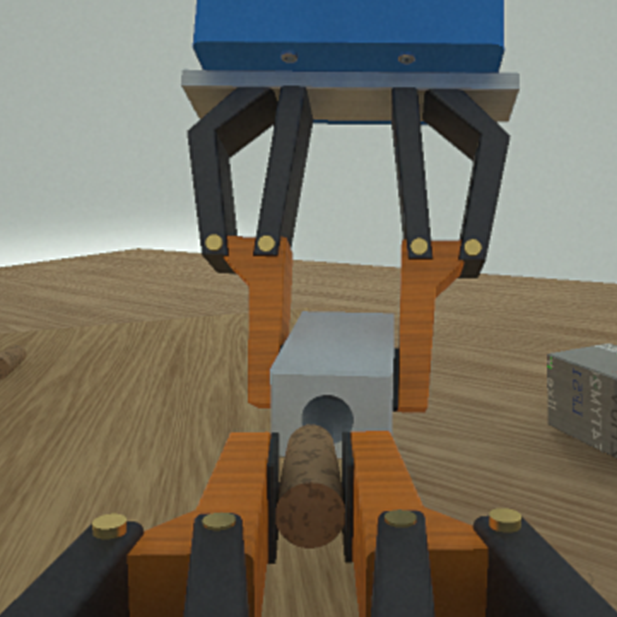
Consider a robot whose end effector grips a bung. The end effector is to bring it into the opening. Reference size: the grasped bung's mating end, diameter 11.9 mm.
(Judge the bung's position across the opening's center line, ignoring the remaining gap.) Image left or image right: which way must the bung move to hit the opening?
Image right
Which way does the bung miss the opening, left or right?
left
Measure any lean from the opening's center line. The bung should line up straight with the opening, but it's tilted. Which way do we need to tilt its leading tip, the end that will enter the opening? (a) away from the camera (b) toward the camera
b
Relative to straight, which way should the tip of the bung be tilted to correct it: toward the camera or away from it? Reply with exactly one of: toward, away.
toward
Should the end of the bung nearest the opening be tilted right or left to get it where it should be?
right
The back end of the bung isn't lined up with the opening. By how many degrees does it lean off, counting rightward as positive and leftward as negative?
+6°
